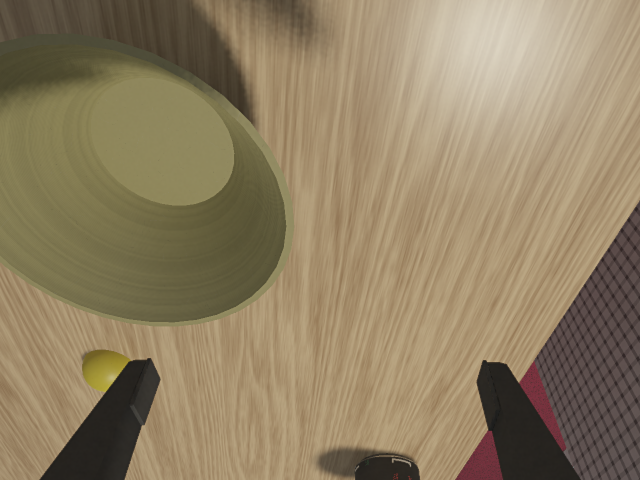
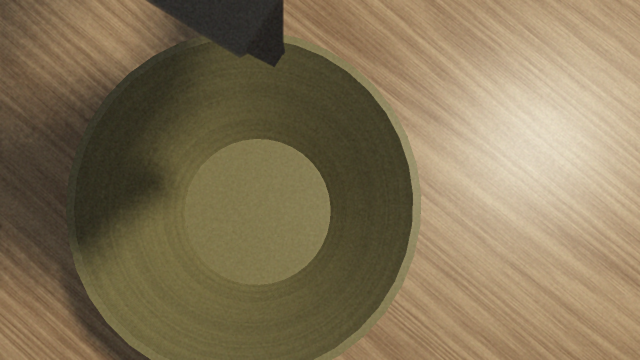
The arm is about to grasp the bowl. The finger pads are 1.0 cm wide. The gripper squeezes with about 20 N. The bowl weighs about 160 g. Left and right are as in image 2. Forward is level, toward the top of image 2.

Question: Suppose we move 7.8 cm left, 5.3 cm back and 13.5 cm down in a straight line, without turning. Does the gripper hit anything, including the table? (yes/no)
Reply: yes
